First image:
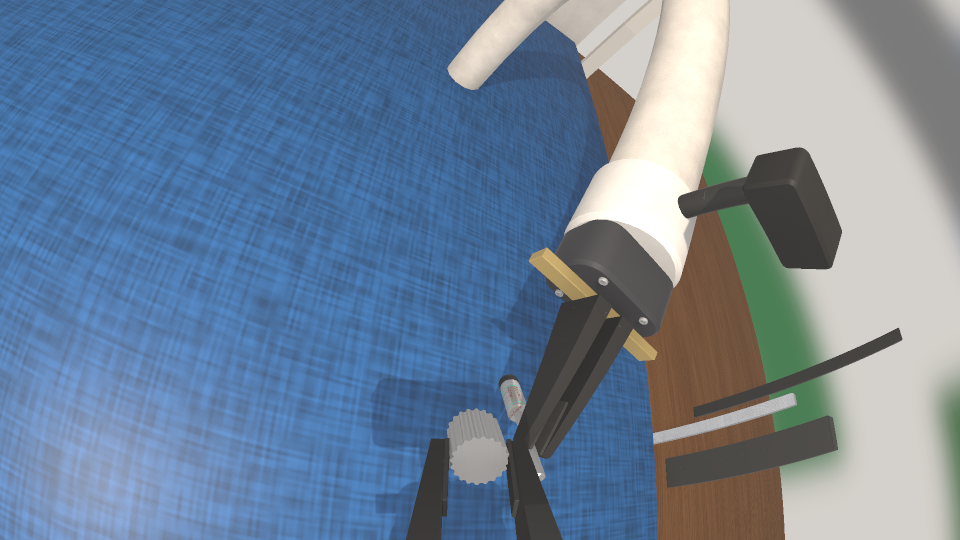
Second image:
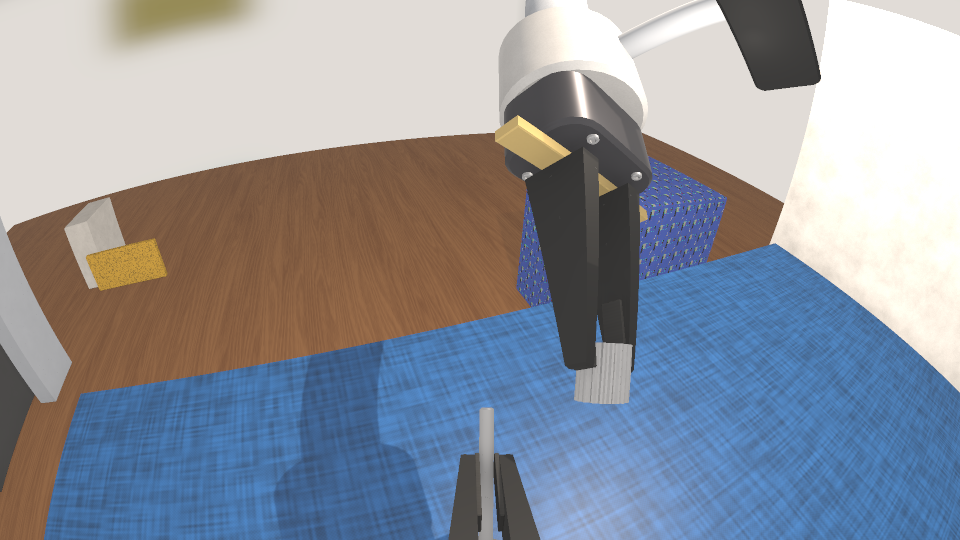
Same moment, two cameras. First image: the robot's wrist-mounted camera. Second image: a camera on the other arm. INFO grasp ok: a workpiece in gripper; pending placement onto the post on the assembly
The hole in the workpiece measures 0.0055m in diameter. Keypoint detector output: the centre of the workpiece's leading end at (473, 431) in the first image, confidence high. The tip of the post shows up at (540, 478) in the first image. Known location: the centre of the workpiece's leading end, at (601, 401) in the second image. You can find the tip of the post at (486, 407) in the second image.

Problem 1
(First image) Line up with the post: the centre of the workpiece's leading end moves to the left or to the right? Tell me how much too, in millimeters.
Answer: 21.1 mm right

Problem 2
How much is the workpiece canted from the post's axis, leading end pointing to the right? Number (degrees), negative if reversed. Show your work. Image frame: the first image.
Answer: Leading end at (473, 431)
20 mm back along its center line: (479, 460)
If it were straight, that would be at (478, 466)
The difference has a component of 2.7 px to the right
At about 2.99 px/mm, that's 2.7 / 2.99 = 0.9 mm
Its rear end leans asin(0.9 / 20) = 3° that way, so its leading end points to the left
=> -3

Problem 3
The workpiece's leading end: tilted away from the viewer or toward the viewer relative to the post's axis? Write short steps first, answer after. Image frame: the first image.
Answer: If it were straight, the workpiece would be seen about 37° from end-on
It's seen about 31° from end-on
Its rear end leans 37 - 31 = 6° toward the viewer, so its leading end points away from the viewer
=> Away

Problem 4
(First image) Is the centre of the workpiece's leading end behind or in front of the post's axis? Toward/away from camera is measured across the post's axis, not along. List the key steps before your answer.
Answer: The first image: leading end at (473, 431), post at (540, 478)
The second image: leading end at (601, 401), post at (486, 407)
Let g be the gap along the axis, d the offset away from the first image's camera, and s the offset to the right in the first image
s ≈ -21.1 mm
In the first image it looks -24.5 mm out along the axis: 0.72 g + 0.69 d + 0.06 s = -24.5
In the second image it looks 1.4 mm out along the axis: 1.0 g + 0.01 d - 0.02 s = 1.4
Solving: g = 1.3 mm, d = -35.1 mm
=> In front
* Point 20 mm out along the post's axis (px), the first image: (551, 511)
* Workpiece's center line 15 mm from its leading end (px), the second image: (604, 359)
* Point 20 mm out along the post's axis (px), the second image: (487, 352)
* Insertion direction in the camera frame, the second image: [-0.01, 0.95, -0.30]
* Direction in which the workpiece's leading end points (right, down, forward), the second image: [-0.08, 0.98, -0.20]
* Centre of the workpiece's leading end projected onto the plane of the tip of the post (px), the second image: (601, 405)
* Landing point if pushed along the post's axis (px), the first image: (473, 429)
